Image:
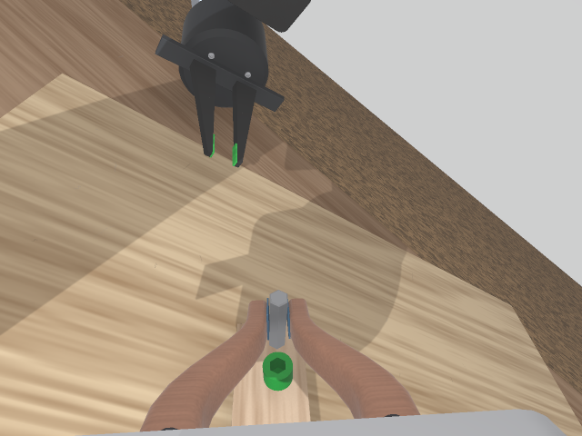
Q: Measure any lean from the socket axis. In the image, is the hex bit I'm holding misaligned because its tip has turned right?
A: No
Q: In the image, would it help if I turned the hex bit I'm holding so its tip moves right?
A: Yes
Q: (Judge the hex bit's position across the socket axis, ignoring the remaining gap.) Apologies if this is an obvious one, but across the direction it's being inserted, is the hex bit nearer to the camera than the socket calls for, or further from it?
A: nearer
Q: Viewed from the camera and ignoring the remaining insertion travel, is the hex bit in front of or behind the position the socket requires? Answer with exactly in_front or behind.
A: in_front
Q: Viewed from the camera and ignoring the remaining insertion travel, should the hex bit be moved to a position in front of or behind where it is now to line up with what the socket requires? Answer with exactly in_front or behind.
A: behind
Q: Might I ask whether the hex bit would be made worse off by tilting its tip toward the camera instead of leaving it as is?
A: No
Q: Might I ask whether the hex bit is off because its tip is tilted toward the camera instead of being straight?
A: No
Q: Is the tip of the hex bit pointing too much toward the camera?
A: No
